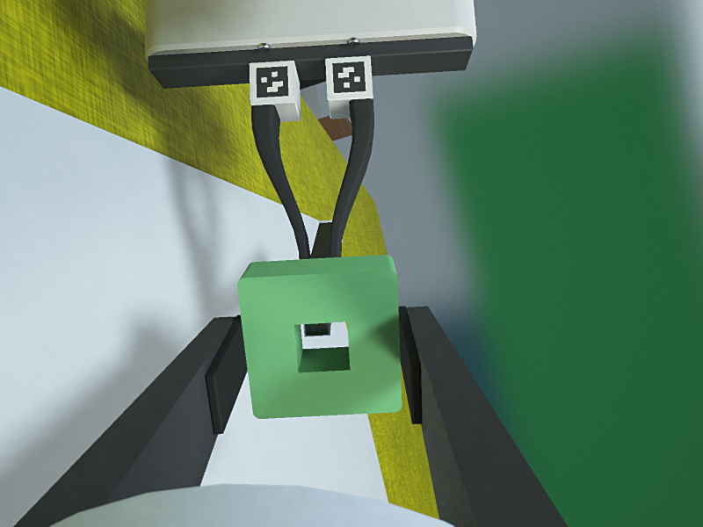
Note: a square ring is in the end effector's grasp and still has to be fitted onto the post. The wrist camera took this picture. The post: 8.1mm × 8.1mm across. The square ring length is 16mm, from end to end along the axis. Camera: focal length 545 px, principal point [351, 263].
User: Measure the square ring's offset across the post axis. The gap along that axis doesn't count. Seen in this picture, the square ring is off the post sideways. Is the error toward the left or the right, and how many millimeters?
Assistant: Toward the right, 2.7 mm
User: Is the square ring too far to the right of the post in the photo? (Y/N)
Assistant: Y
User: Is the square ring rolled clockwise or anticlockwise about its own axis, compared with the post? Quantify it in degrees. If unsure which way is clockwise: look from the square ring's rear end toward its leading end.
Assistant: 0°
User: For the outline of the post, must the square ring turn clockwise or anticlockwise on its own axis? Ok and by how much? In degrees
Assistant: 0°
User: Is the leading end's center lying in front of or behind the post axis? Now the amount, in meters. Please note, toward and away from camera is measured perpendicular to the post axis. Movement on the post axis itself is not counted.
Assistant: 0.0014 m in front
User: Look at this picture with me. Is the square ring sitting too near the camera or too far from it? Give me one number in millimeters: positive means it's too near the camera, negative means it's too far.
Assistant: +1.4 mm
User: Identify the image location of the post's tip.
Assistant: [316, 325]
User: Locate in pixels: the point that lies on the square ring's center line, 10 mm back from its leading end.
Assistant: [323, 339]
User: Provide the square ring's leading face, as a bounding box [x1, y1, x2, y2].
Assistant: [246, 254, 397, 392]
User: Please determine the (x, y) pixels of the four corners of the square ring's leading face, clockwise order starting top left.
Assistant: [246, 262], [392, 254], [397, 385], [261, 392]
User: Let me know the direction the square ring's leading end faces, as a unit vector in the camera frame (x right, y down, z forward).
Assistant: [0.00, -0.28, 0.96]
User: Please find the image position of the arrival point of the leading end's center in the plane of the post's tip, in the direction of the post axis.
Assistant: [325, 322]
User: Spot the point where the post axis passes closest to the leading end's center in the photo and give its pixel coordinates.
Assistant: [315, 328]
